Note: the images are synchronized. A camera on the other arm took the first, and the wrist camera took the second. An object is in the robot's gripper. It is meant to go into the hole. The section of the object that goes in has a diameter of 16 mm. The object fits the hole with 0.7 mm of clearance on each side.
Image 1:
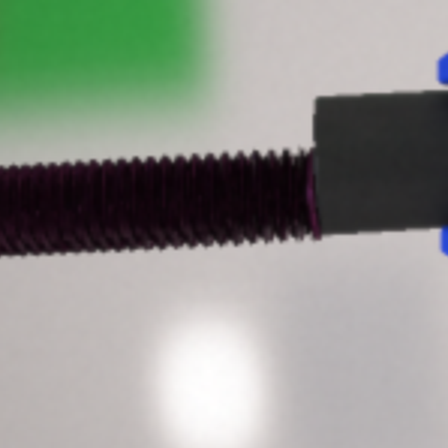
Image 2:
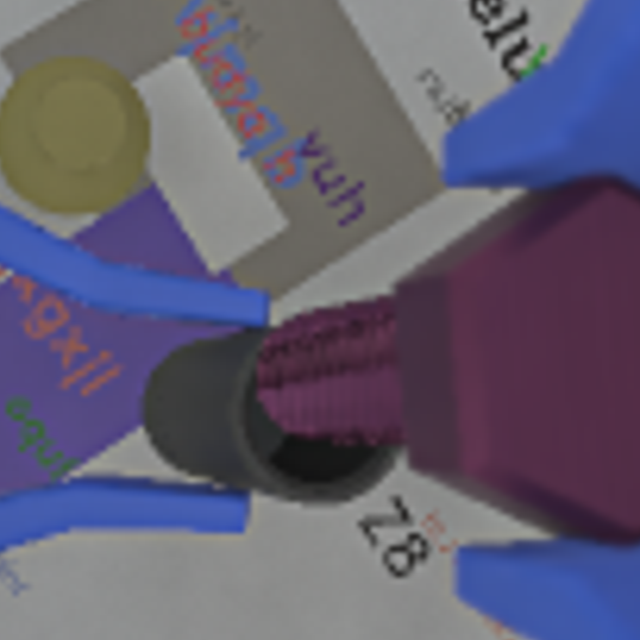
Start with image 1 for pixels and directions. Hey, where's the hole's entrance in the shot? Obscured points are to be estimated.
[319, 166]
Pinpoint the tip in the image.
[319, 193]
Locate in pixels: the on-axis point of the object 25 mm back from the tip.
[171, 202]
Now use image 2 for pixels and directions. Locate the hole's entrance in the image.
[322, 412]
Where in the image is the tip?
[316, 375]
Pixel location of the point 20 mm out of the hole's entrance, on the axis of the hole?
[366, 413]
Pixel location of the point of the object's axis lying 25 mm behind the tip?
[373, 372]
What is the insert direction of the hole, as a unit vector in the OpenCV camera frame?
[-0.40, -0.01, 0.92]
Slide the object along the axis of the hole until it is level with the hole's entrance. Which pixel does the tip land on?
[316, 375]
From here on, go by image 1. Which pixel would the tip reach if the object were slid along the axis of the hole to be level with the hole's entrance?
[320, 193]
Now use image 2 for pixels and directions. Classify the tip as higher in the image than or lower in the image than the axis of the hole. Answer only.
higher
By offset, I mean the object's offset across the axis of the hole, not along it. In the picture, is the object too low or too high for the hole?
It's too high in the picture.
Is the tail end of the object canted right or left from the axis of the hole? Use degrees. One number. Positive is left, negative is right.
0
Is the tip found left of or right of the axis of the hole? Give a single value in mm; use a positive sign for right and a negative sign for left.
-1
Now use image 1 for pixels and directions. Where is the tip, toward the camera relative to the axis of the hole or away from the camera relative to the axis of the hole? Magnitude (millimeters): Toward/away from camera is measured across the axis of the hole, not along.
toward, 1 mm
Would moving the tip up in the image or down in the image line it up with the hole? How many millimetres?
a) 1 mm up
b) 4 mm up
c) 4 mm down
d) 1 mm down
b
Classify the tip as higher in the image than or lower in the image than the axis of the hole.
lower
